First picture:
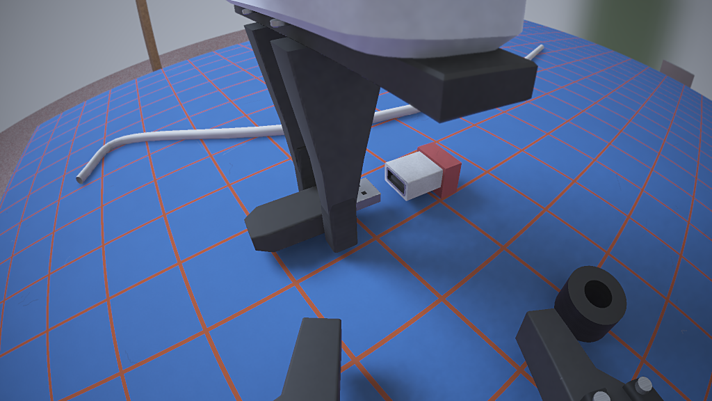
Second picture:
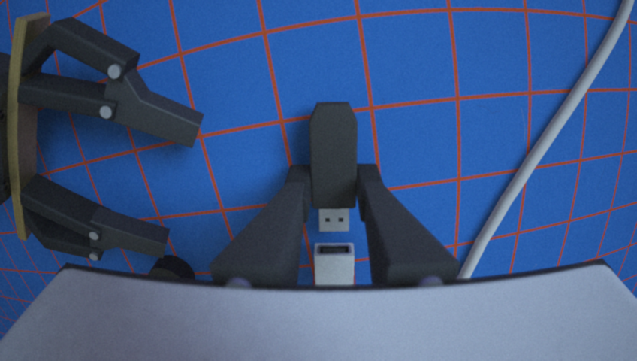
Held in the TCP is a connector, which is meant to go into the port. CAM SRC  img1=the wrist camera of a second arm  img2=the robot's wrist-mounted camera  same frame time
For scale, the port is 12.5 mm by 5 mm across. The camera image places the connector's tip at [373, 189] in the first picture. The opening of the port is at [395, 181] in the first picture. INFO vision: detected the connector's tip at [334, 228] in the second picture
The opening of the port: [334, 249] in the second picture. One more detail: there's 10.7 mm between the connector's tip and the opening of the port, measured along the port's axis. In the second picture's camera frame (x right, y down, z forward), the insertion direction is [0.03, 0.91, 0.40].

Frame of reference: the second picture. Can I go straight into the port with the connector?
Yes. It's lined up and straight, so slide it straight in.
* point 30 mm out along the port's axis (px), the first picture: [329, 205]
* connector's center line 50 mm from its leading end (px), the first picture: [253, 233]
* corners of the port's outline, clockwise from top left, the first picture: [387, 168], [404, 184], [403, 194], [387, 178]
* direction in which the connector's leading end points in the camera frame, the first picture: [0.88, -0.33, 0.34]
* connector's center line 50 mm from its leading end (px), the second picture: [332, 107]
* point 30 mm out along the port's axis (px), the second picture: [333, 186]
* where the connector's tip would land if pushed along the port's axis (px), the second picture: [334, 249]
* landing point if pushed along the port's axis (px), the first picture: [395, 181]

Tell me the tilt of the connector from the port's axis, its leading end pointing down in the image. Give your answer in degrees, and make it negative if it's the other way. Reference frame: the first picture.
0.3

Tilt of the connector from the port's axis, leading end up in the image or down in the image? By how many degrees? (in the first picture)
down, 0.3 deg
